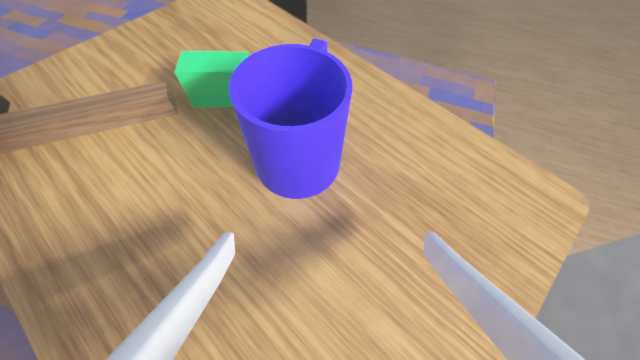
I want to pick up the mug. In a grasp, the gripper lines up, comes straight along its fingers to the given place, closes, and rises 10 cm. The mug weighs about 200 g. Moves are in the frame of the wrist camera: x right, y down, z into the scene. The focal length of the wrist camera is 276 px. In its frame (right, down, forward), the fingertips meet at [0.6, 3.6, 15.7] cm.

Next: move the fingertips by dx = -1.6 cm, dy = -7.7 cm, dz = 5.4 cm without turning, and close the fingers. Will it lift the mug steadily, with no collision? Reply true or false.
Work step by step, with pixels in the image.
Open fingertips: [234, 126] and [376, 128]
Their height above the table: 4.1 cm
Way in: clear.
The fingers overlap it by 6.2 cm from their tips.
Width at the pads: 7.4 cm
Once gripped, the pads press on it head-on.
Weight: about 200 g
Center of mass: [298, 128]
The pads can hold that.
Answer: true
